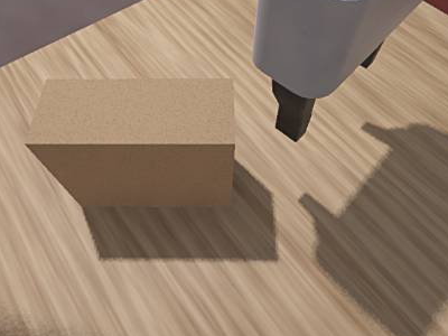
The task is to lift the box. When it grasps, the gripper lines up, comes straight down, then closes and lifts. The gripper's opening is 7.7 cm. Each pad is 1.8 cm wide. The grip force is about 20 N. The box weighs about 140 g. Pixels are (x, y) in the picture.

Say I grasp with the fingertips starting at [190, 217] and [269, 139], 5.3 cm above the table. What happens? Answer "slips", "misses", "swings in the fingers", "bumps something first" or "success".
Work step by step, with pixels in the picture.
Way in: clear.
The fingers overlap it by 4.4 cm from their tips.
They meet a corner or a slope.
That's too steep for friction to hold.
Answer: slips
